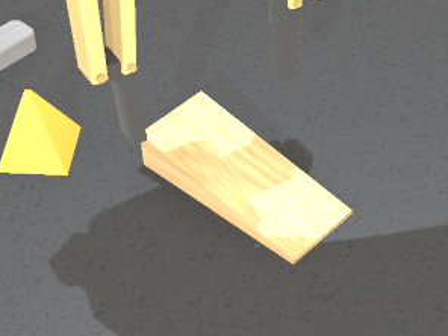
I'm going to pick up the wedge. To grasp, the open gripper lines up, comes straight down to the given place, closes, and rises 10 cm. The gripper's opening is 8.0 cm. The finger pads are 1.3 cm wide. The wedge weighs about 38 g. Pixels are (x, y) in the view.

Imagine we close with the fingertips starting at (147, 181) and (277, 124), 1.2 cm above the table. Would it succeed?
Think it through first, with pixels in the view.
Way in: clear.
The fingers overlap it by 0.8 cm from their tips.
Width at the pads: 5.0 cm
Once gripped, the pads press on it about 15° from head-on.
Weight: about 38 g
Center of mass: (225, 166), 1.0 cm horizontally from the middle of where it's gripped
The pads can hold that.
Answer: Yes.
